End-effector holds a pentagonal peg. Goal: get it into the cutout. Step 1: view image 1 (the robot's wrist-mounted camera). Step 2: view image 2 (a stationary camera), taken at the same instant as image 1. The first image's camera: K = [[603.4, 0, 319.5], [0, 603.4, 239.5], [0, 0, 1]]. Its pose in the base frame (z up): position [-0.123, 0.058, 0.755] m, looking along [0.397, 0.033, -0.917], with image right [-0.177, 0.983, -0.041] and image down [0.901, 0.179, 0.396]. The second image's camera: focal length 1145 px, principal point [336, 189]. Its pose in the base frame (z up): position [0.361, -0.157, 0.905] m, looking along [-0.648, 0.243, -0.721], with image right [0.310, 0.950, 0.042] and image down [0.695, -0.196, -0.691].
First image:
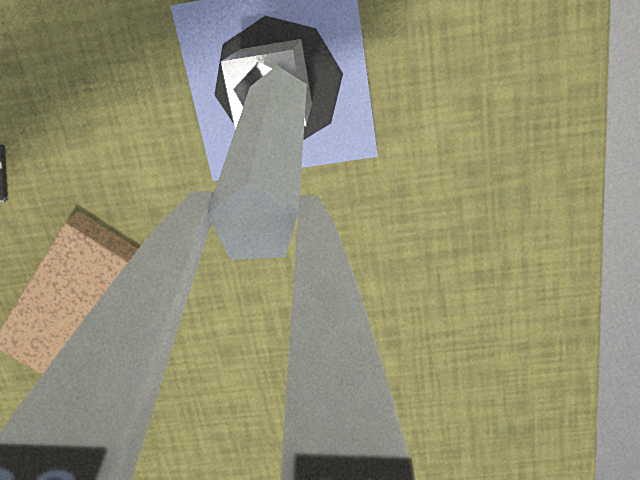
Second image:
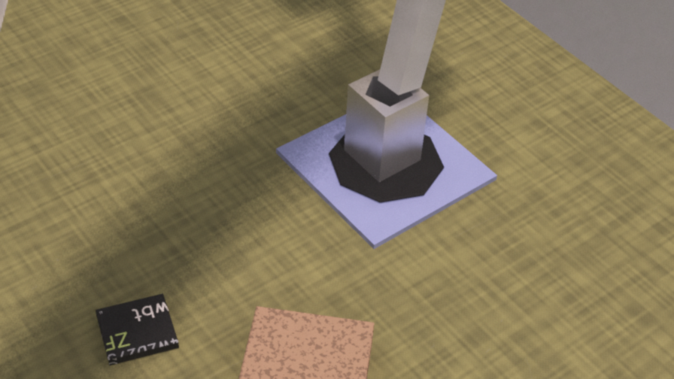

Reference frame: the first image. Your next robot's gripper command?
Swing the pentagonal peg's rear end 2 deg left and 7 deg up in the image, pivoting on its tip. Twist it 7 deg counterclockwise, as seen from its rear end. Shift the pentagonal peg 6.9 mm left. Then slide it straight in.
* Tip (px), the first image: [279, 94]
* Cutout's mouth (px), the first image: [264, 94]
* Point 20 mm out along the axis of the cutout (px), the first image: [257, 102]
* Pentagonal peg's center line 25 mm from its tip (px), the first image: [275, 114]
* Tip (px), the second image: [399, 78]
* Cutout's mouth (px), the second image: [388, 89]
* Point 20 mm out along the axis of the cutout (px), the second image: [391, 61]
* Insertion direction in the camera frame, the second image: [-0.04, 0.69, 0.72]
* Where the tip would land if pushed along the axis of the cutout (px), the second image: [399, 85]
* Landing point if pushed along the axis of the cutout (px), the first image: [280, 92]

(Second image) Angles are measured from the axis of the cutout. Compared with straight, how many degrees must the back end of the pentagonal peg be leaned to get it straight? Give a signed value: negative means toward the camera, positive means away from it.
+5°

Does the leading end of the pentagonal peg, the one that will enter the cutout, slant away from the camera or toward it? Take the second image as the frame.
away

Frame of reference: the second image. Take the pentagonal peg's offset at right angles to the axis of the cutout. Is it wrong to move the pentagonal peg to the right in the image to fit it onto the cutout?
Yes
